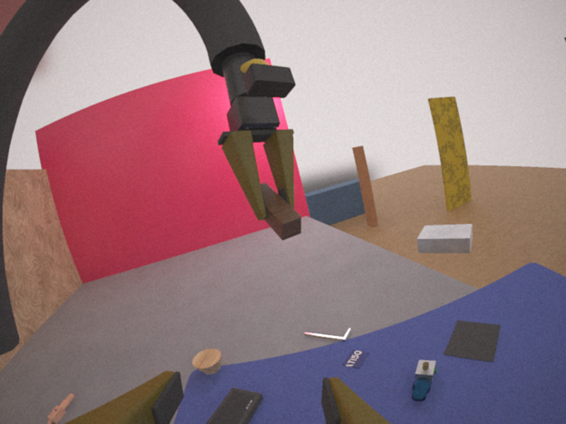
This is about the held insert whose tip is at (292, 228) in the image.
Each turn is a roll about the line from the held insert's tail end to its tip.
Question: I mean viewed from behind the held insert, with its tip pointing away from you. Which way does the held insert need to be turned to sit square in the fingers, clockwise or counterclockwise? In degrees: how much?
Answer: 10° counterclockwise

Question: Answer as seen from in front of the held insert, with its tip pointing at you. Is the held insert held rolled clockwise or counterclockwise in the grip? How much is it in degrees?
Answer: 10° counterclockwise

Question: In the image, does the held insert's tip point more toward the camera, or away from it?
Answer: toward
